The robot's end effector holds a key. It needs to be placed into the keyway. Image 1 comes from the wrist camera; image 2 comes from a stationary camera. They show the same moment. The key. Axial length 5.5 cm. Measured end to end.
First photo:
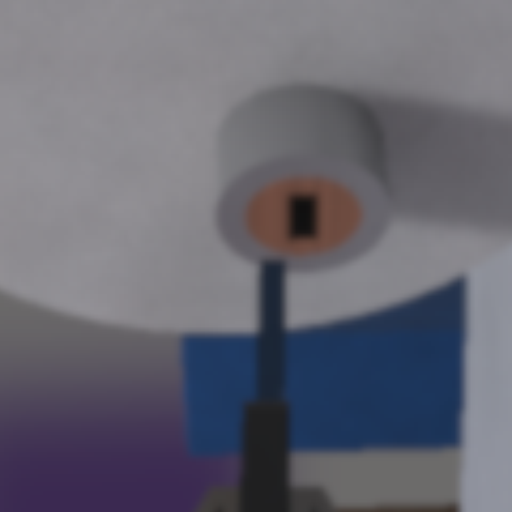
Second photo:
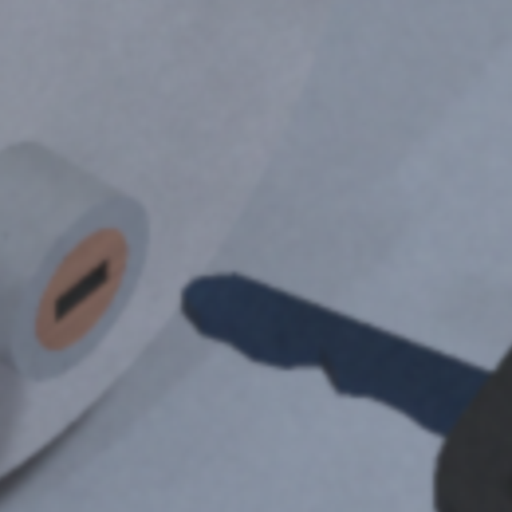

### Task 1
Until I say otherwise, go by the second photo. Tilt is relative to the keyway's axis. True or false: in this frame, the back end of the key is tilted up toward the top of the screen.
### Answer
True

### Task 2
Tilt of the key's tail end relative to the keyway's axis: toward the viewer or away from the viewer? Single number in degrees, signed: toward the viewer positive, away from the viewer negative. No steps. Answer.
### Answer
-4

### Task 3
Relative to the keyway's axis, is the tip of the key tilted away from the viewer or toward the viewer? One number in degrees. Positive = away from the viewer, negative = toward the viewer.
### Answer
-4

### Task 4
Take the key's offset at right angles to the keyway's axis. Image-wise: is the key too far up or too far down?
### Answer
Too far up

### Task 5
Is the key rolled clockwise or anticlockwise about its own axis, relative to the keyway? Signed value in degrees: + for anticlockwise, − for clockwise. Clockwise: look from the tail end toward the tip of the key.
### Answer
0
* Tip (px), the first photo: (273, 266)
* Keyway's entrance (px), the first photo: (303, 216)
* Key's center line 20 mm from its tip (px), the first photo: (270, 404)
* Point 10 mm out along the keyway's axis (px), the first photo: (307, 285)
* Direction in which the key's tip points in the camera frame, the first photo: [0.00, -0.80, 0.60]
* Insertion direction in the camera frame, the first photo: [-0.04, -0.89, 0.46]
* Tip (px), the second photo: (187, 294)
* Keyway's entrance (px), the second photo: (81, 289)
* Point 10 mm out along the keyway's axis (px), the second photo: (165, 340)
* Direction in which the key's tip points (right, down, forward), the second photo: [-0.80, -0.35, 0.48]
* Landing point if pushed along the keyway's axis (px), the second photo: (104, 245)
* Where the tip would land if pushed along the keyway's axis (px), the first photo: (271, 198)
